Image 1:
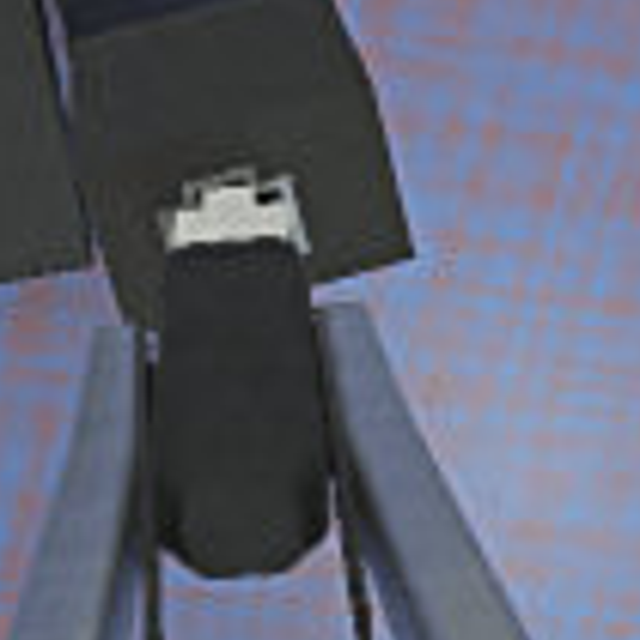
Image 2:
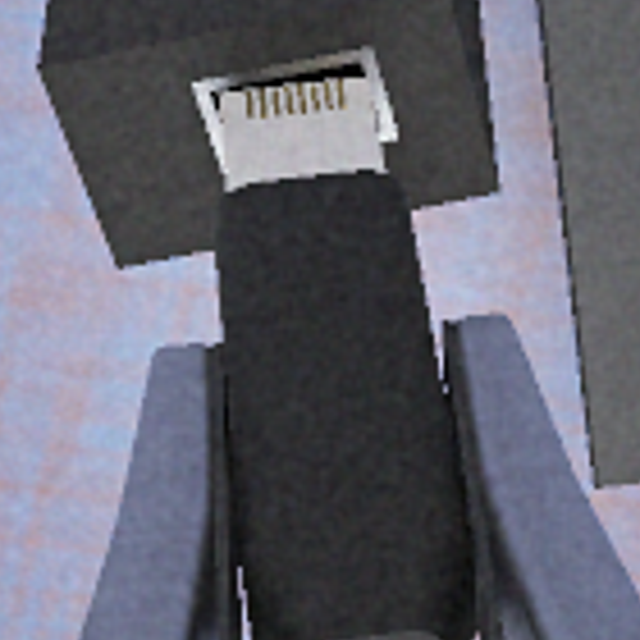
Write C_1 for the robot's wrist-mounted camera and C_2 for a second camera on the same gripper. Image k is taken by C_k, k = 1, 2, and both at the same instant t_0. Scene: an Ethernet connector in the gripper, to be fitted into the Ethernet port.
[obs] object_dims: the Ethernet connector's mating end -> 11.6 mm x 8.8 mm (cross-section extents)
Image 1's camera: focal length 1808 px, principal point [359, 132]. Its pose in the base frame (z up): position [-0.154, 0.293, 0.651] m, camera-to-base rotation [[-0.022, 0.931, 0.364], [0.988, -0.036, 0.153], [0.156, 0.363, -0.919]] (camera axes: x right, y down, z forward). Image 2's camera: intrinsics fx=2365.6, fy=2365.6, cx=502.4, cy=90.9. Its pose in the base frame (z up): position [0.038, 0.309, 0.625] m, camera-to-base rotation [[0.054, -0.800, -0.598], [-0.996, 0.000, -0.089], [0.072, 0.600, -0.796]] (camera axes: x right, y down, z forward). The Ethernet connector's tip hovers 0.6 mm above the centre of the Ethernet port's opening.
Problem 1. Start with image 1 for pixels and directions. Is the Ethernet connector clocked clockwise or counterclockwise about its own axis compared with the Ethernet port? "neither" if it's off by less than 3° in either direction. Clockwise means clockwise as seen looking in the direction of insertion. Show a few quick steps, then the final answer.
Across its tip, its midline runs from [178, 239] to [288, 229]
Matched to the Ethernet port, that would run from [180, 247] to [287, 221]
So it's rolled about 10° clockwise
=> clockwise
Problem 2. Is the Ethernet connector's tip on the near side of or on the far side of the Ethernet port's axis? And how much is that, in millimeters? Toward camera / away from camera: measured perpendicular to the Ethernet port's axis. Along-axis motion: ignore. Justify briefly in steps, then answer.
Image 1: tip at [233, 234], Ethernet port at [233, 232]
Image 2: tip at [296, 116], Ethernet port at [296, 111]
Let g be the gap along the axis, d the offset away from image 1's camera, and s the offset to the right in image 1
s ≈ 0.0 mm
In image 1 it looks 0.2 mm out along the axis: 0.42 g + 0.91 d = 0.2
In image 2 it looks 0.4 mm out along the axis: 0.61 g - 0.78 d + 0.15 s = 0.4
Solving: g = 0.6 mm, d = -0.1 mm
=> near side, 0.1 mm
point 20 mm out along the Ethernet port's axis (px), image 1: [252, 318]
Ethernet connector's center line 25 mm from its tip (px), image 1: [237, 346]
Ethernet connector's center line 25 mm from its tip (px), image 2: [326, 334]
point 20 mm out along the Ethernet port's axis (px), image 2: [297, 281]
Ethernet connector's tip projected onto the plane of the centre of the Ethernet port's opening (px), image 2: [296, 111]
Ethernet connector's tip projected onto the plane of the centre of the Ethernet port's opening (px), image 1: [233, 232]
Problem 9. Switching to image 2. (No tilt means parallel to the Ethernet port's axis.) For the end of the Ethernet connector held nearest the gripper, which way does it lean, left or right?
right
